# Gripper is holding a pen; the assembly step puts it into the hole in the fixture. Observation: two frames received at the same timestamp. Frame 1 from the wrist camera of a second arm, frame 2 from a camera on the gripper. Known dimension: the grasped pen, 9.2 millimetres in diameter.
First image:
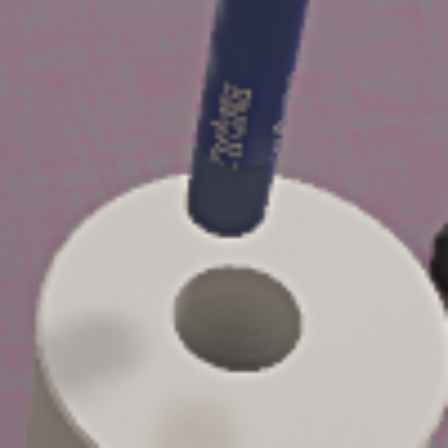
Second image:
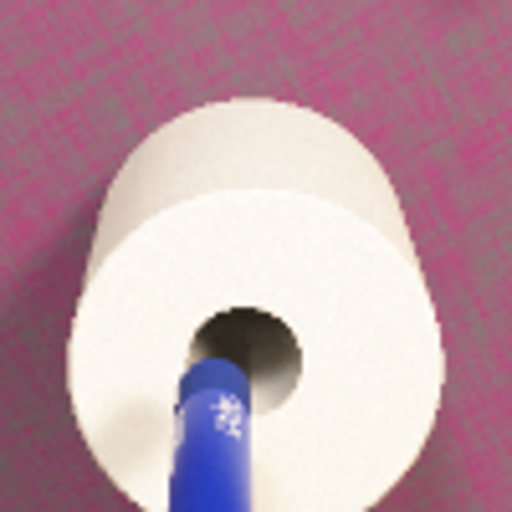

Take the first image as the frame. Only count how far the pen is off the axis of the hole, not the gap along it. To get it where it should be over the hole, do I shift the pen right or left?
right

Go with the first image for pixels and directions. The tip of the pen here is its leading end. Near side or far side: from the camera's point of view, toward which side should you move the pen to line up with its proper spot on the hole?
Near side

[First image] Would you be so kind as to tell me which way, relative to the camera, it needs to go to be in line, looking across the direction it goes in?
Toward the camera

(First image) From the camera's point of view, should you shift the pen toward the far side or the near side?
The near side
